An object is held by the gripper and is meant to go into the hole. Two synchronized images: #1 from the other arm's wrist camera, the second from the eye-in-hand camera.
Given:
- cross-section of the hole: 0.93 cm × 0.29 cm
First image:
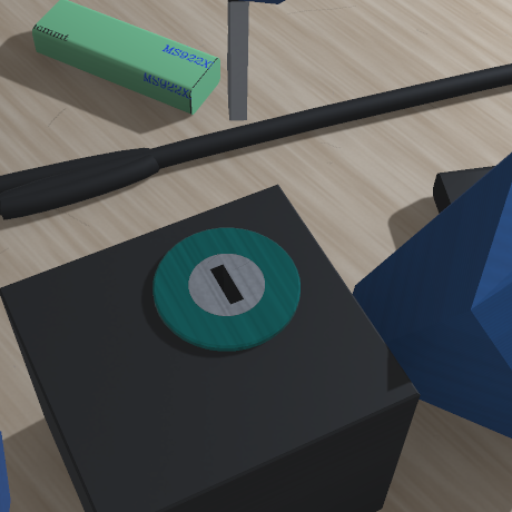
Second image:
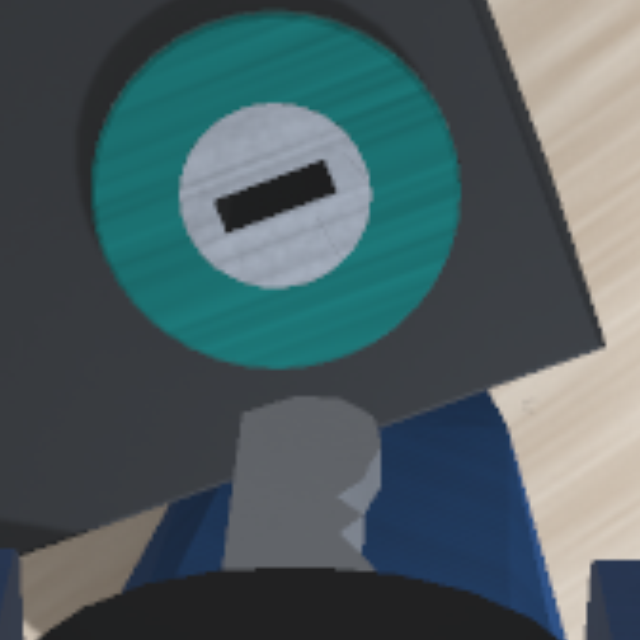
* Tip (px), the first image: (236, 113)
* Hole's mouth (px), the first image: (226, 284)
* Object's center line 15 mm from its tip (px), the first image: (237, 40)
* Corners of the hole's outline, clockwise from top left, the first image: (209, 269), (223, 264), (244, 299), (230, 304)
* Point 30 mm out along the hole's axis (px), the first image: (225, 181)
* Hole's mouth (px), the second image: (275, 196)
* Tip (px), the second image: (316, 416)
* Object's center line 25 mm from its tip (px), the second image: (308, 589)
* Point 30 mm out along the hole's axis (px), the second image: (264, 319)
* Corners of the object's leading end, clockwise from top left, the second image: (294, 396), (338, 397), (337, 435), (294, 434)
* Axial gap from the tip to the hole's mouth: 42 mm
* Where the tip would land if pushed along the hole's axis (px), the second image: (320, 224)
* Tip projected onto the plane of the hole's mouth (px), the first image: (236, 268)
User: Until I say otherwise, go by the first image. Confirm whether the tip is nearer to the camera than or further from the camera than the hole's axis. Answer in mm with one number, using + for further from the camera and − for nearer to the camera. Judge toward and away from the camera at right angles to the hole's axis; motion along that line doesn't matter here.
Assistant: 4
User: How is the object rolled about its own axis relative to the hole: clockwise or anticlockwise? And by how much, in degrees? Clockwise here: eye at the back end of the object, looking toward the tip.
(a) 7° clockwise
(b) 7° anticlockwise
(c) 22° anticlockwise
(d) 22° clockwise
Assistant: d
